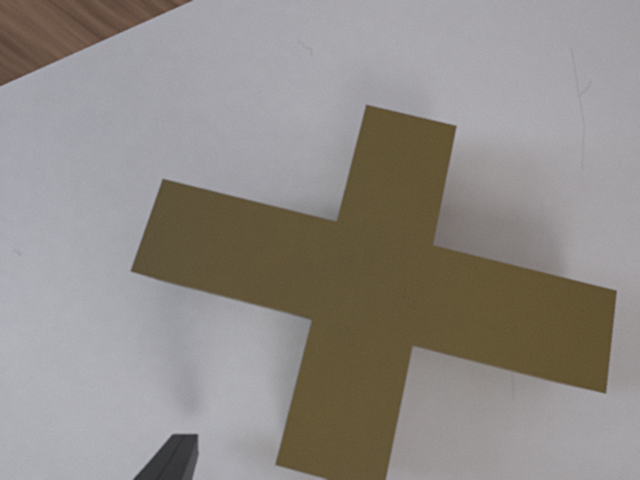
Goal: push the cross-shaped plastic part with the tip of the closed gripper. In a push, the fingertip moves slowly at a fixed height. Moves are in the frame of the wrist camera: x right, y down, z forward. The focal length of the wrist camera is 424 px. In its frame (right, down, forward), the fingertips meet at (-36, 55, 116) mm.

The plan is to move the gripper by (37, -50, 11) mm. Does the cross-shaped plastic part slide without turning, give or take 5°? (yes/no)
no
